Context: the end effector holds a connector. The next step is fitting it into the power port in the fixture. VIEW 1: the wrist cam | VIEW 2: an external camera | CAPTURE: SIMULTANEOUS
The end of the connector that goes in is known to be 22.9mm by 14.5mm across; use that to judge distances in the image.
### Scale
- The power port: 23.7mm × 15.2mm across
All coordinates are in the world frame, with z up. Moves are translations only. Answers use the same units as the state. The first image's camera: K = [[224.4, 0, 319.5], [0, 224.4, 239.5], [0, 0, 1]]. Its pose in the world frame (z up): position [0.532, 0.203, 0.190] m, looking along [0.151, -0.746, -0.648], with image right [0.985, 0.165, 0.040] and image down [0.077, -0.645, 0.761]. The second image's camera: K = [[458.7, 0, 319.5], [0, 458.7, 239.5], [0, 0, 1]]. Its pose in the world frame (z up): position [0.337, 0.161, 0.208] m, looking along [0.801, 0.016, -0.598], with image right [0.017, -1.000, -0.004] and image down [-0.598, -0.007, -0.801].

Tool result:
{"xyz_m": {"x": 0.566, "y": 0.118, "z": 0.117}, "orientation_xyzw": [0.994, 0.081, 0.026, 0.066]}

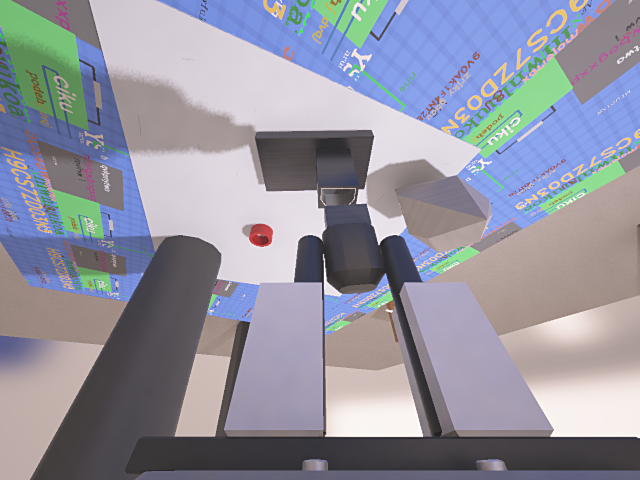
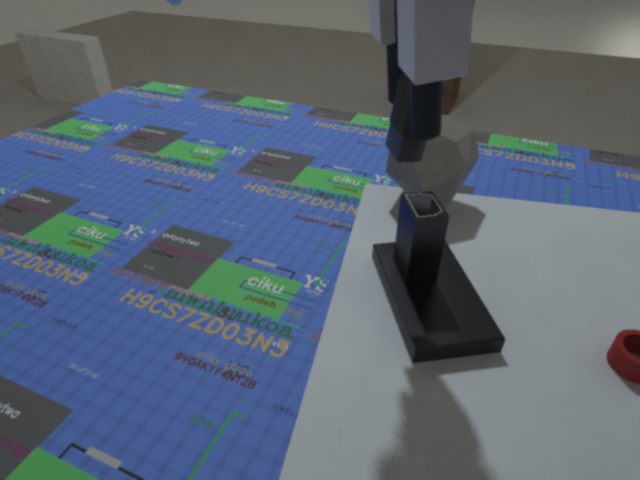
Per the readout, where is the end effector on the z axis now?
0.117 m
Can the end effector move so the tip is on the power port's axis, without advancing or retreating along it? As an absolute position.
{"x": 0.569, "y": 0.102, "z": 0.117}
